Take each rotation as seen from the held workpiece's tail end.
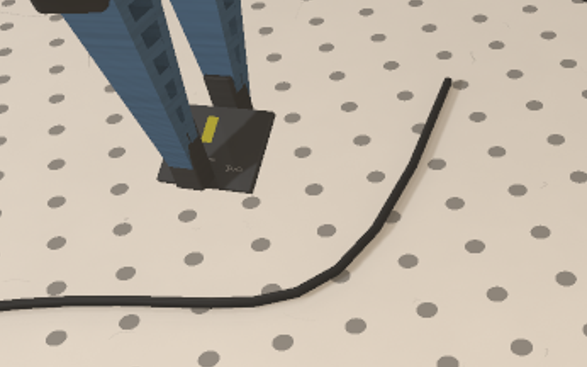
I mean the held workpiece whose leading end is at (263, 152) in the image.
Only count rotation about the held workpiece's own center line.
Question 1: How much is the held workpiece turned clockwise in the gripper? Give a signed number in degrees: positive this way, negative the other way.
32
